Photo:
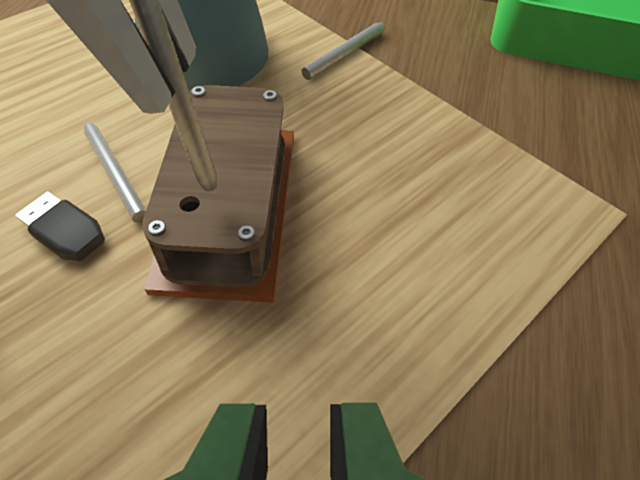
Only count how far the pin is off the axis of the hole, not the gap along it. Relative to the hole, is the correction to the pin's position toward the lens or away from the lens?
Away from the lens

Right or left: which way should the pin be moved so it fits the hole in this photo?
left

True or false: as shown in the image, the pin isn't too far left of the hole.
True

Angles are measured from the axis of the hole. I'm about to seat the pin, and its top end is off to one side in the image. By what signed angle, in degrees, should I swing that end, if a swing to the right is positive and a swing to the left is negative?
5°

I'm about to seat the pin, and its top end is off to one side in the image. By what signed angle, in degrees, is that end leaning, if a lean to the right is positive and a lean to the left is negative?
-5°

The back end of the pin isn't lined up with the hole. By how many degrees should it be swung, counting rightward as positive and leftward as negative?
+5°

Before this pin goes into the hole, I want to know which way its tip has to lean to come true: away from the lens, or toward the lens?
Away from the lens

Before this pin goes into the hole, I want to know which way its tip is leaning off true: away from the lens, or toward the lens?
Toward the lens
